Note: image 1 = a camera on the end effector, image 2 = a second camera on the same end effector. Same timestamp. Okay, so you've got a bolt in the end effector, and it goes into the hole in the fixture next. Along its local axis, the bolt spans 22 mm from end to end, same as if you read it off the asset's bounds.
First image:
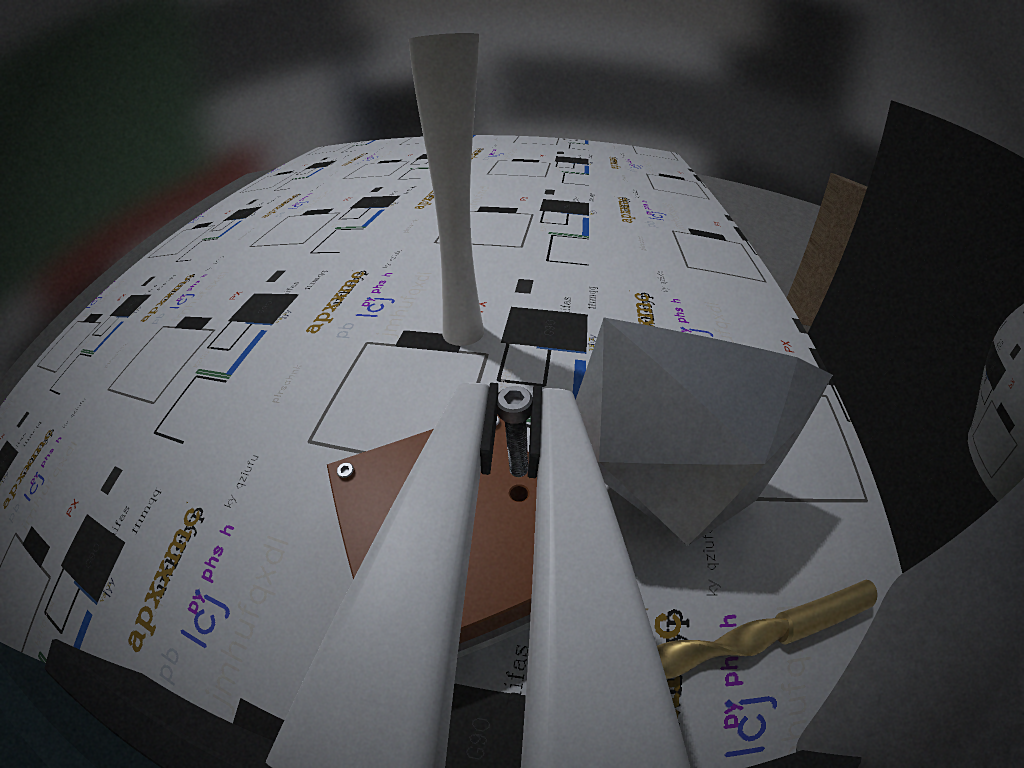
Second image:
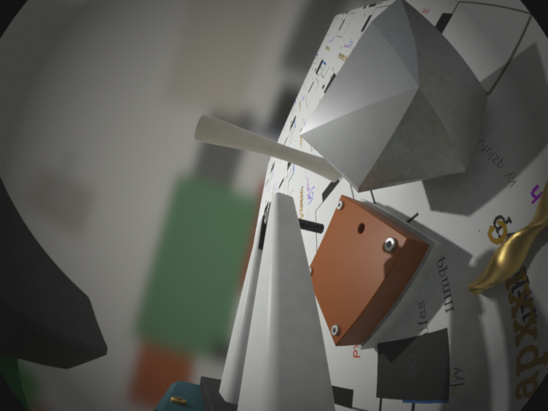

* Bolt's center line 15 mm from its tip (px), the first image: (515, 424)
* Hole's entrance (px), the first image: (519, 493)
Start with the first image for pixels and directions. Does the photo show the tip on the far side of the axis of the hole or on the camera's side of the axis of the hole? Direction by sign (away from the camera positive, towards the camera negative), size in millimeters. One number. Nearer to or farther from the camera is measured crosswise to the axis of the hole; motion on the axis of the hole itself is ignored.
-7
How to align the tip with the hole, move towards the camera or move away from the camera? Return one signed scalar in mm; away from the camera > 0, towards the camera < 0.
+7
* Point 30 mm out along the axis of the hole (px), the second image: (301, 210)
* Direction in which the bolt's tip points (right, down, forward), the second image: [0.96, 0.24, 0.15]
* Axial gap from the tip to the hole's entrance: 21 mm
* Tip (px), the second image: (322, 229)
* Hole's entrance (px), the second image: (361, 228)
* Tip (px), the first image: (518, 469)
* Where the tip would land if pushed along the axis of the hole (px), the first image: (517, 515)
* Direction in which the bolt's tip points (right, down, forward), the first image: [0.05, 0.71, 0.70]
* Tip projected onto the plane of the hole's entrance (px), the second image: (364, 240)
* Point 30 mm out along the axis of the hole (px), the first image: (521, 419)
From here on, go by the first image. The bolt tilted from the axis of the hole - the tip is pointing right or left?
Right
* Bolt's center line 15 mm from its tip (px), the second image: (285, 220)
